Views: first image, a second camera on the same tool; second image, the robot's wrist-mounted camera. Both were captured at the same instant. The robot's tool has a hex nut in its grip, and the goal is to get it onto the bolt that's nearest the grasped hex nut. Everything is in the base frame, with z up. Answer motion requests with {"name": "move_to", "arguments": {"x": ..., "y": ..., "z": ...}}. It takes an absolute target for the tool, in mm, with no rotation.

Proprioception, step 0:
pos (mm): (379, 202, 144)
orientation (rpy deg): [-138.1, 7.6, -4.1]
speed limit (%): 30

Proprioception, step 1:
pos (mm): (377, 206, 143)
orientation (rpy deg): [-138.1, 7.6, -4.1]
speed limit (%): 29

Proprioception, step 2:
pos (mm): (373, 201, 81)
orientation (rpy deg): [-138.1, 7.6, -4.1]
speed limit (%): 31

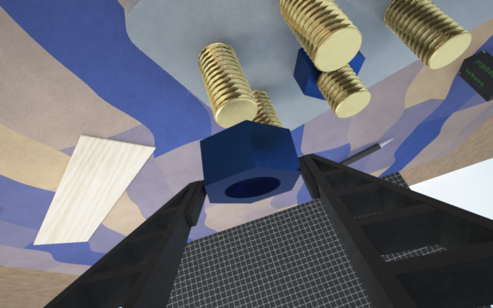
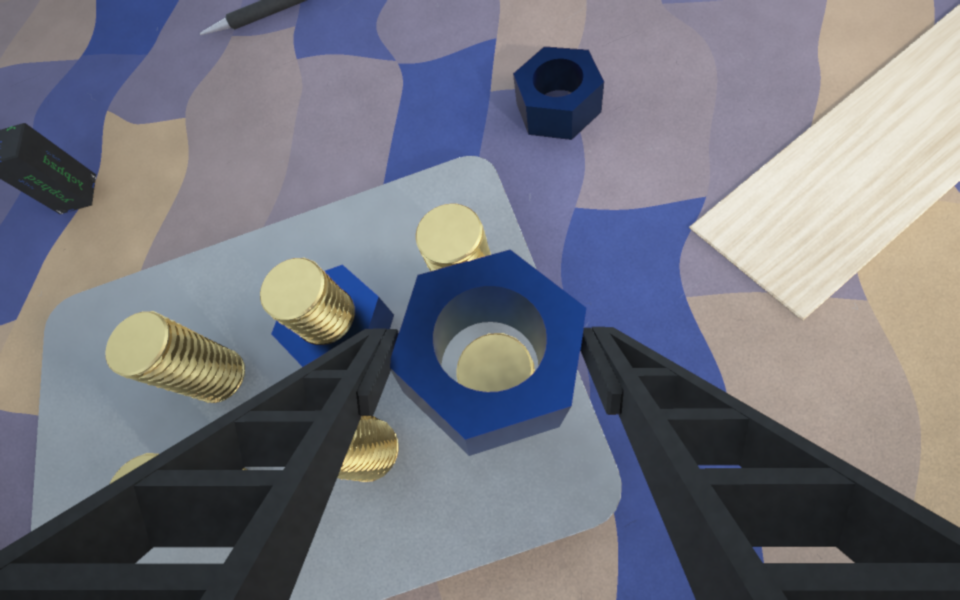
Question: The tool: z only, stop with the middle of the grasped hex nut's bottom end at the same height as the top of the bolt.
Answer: {"name": "move_to", "arguments": {"x": 373, "y": 201, "z": 62}}
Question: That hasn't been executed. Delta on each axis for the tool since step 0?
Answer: (-6, -1, -63)
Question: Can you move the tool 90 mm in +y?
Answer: {"name": "move_to", "arguments": {"x": 373, "y": 291, "z": 81}}
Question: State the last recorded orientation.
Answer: [-138.1, 7.6, -4.1]
